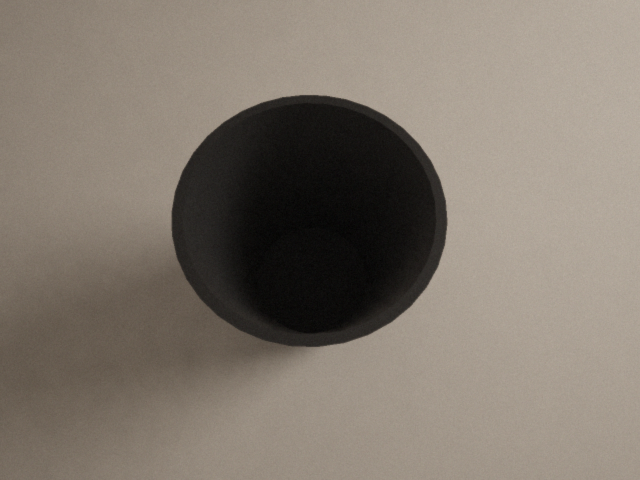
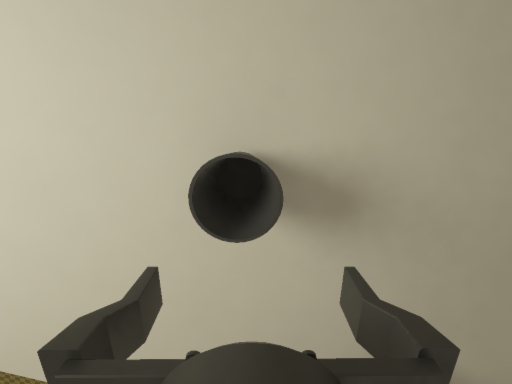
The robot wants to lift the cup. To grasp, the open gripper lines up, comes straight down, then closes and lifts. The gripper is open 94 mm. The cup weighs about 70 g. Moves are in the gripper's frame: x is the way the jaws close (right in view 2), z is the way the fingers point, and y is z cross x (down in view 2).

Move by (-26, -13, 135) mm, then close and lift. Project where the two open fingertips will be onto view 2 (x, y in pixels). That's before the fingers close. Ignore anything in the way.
(178, 185) and (273, 186)

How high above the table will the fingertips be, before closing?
59 mm

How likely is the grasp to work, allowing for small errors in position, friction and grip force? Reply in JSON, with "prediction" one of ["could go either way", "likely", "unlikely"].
{"prediction": "unlikely"}

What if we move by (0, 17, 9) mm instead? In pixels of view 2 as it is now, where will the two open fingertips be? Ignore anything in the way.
(168, 300) and (333, 300)

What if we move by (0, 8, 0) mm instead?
(162, 298) and (340, 298)

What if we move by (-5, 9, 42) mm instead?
(174, 256) and (312, 256)

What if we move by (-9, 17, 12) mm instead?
(154, 296) and (316, 296)

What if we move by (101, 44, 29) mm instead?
(330, 311) and (466, 311)

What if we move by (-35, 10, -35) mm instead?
(46, 365) and (281, 363)

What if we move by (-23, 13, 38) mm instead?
(147, 265) and (288, 265)

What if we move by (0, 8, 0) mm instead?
(162, 298) and (340, 298)
